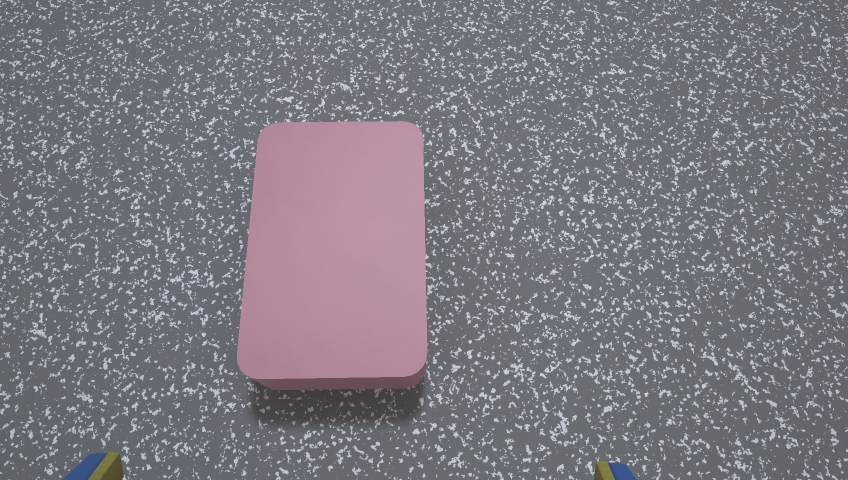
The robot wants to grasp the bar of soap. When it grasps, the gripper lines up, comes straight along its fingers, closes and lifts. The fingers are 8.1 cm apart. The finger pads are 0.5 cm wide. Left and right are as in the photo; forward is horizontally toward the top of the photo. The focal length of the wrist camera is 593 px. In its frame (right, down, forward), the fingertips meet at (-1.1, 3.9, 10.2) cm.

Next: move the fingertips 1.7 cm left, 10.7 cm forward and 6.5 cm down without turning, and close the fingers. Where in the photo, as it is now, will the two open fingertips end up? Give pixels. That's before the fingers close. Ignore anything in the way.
(218, 129) and (457, 134)

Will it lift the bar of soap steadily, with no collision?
No

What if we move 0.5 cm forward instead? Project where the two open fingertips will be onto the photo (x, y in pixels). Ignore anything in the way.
(128, 432) and (590, 441)

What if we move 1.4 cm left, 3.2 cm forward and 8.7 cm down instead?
(222, 360) and (468, 365)

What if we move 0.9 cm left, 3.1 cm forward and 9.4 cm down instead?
(242, 370) and (482, 375)

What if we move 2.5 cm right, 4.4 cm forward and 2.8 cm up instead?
(255, 161) and (775, 172)
